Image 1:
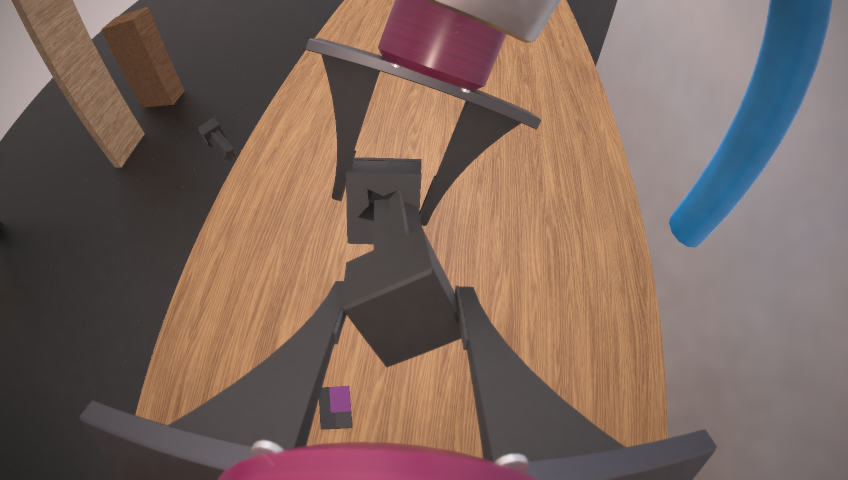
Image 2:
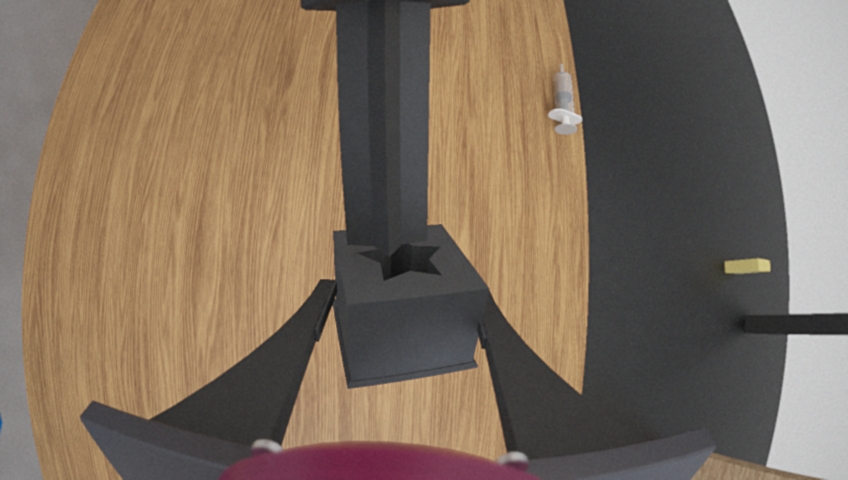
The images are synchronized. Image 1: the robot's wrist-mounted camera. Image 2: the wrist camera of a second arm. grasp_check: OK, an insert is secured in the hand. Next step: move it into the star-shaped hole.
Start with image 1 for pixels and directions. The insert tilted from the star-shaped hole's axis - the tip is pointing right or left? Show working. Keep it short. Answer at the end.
Tip at [394, 209]
50 mm back along its center line: [399, 260]
If it were straight, that would be at [392, 253]
The difference has a component of 8.5 px right
At about 2.61 px/mm, that's 8.5 / 2.61 = 3.3 mm
Its tail end leans asin(3.3 / 50) = 4° that way, so its tip points left
Answer: Left

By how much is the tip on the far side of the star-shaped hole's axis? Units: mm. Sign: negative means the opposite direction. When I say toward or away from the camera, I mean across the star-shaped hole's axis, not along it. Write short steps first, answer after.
Image 1: tip at [394, 209], star-shaped hole at [382, 210]
Image 2: tip at [386, 237], star-shaped hole at [403, 256]
Let g be the gap along the axis, d the offset away from image 1's camera, and s the offset to the right in image 1
s ≈ 5.9 mm
In image 1 it looks -1.0 mm out along the axis: 0.34 g + 0.94 d - 0.04 s = -1.0
In image 2 it looks 5.2 mm out along the axis: 0.86 g + 0.5 d - 0.11 s = 5.2
Solving: g = 9.2 mm, d = -4.1 mm
Answer: -4.1

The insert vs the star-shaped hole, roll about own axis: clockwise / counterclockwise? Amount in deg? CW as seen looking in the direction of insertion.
Counterclockwise, 27°

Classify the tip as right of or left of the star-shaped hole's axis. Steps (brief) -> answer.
Tip at [394, 209], star-shaped hole at [382, 210]
Gap along the axis ≈ 9.2 mm
Pushed straight in, it lands at [394, 203]
Its miss has a component of 11.2 px right
Scale that way ≈ 1.89 px/mm
Offset = 11.2 / 1.89 = 5.9 mm
Answer: Right

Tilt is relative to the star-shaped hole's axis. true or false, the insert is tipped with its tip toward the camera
true

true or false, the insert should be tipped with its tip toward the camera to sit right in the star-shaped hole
false
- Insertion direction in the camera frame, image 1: [-0.05, -0.41, 0.91]
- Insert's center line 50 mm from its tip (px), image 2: [382, 49]
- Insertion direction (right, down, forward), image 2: [-0.08, 0.88, 0.47]
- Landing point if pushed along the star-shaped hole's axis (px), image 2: [385, 265]

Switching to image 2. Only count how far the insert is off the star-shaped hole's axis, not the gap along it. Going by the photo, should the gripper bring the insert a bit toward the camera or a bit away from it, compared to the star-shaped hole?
A bit away from the camera, 5.2 mm.

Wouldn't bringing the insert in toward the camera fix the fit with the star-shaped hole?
No
